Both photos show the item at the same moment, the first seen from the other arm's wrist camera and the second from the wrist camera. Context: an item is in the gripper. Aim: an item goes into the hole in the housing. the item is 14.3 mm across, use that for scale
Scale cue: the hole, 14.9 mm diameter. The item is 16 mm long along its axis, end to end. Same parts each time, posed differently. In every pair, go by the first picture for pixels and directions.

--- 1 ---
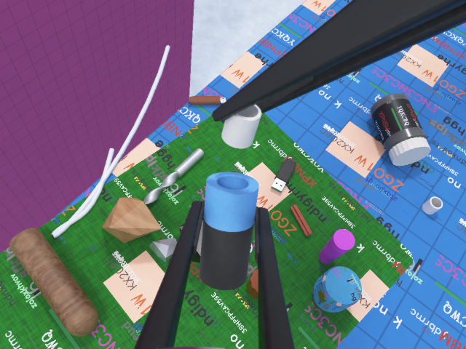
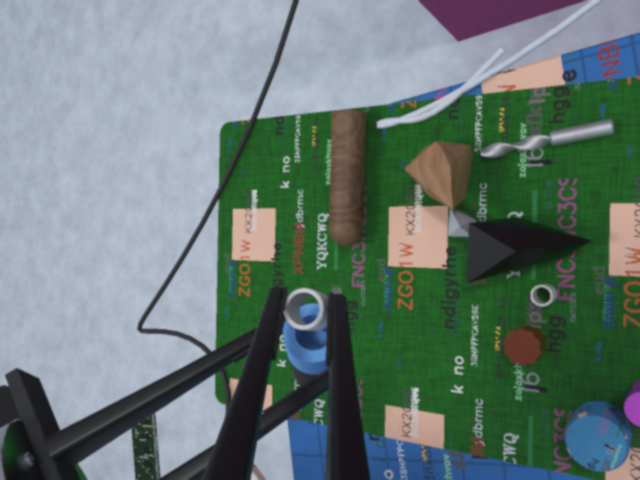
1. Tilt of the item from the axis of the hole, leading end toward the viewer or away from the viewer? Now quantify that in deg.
Away, 19 degrees
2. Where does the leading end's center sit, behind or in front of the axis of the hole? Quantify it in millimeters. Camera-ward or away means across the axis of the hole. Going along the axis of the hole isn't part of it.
Behind, 1.7 mm
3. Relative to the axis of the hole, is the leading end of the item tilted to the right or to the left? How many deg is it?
Left, 8 degrees
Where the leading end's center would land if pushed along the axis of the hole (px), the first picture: (232, 181)
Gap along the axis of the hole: 21.3 mm

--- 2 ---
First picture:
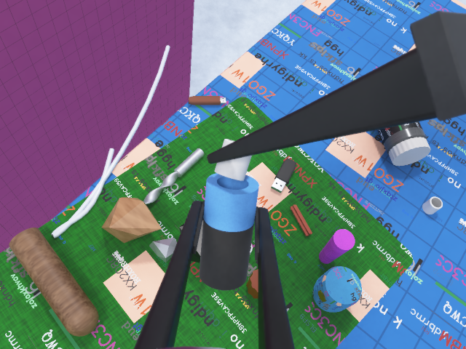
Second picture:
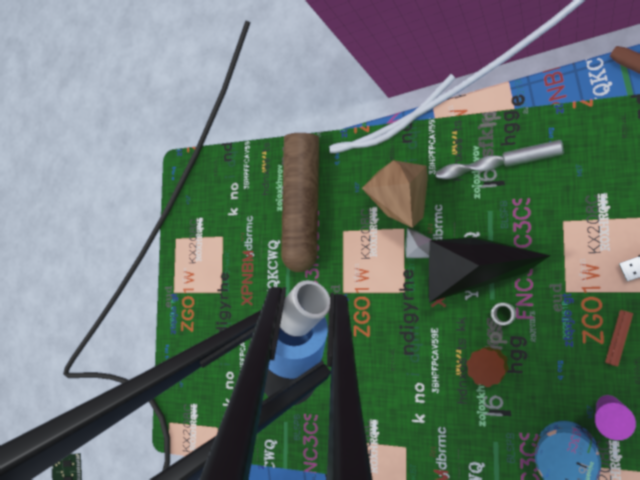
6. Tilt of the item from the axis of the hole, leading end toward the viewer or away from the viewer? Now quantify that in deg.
Toward, 16 degrees
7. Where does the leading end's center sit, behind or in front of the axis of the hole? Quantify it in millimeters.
Behind, 1.6 mm
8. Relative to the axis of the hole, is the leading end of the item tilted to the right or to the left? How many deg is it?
Left, 12 degrees
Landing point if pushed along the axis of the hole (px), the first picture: (228, 180)
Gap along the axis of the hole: 2.6 mm

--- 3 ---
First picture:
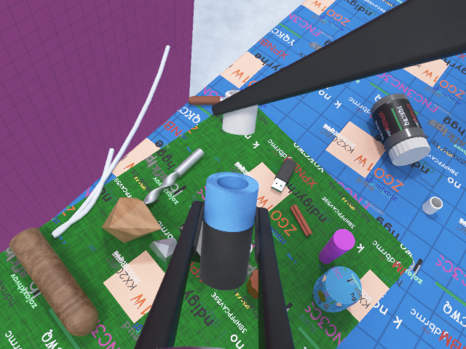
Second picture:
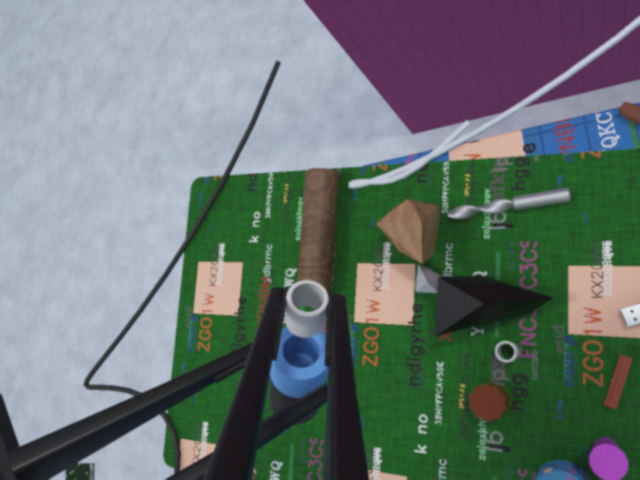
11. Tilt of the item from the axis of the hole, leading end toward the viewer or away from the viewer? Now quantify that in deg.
0 degrees
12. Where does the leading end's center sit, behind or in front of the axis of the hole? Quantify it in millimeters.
0.0 mm
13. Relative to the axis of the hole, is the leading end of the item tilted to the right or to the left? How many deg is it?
0 degrees
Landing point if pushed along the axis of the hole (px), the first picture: (232, 182)
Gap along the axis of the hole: 25.7 mm
